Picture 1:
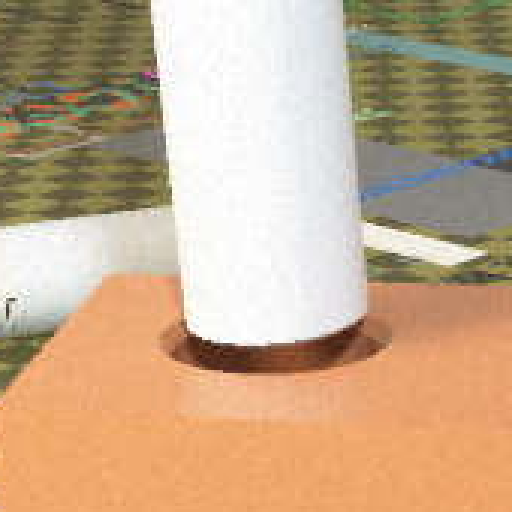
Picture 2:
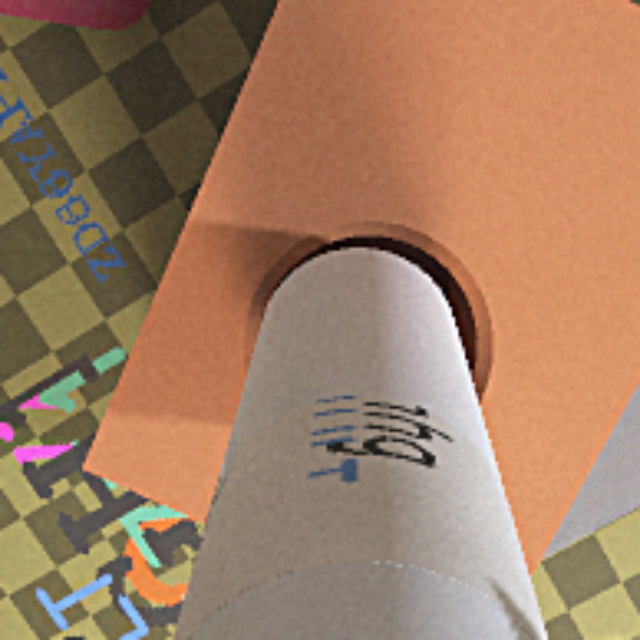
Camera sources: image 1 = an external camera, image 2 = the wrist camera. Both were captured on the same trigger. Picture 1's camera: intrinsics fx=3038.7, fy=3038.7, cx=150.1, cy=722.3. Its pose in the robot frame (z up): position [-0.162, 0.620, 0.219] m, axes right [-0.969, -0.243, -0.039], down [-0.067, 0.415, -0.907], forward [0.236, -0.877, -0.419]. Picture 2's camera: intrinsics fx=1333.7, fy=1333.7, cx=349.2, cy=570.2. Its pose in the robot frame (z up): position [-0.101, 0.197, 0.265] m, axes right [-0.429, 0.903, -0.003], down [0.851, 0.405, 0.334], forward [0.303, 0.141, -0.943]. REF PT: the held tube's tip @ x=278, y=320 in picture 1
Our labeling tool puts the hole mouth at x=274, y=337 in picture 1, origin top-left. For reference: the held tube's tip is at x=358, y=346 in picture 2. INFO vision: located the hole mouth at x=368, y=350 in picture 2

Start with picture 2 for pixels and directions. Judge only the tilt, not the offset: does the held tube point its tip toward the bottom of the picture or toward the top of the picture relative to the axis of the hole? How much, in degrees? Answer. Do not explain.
up, 4 degrees
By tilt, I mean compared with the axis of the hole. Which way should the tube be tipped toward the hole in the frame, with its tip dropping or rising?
dropping
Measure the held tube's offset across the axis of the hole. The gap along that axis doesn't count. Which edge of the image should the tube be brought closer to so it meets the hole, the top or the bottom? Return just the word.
bottom
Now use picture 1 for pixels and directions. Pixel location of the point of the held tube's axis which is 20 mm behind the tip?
x=264, y=184
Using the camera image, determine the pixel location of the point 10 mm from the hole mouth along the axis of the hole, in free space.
x=273, y=269
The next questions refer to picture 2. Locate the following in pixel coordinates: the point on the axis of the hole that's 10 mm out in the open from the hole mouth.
x=369, y=364
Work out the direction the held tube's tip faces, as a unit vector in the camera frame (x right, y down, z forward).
[0.00, -0.40, 0.92]
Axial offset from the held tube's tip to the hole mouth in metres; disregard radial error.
0.0021 m
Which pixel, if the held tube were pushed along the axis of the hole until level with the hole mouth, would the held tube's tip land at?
x=358, y=343
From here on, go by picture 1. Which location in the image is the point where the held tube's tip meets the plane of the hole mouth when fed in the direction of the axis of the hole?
x=278, y=334
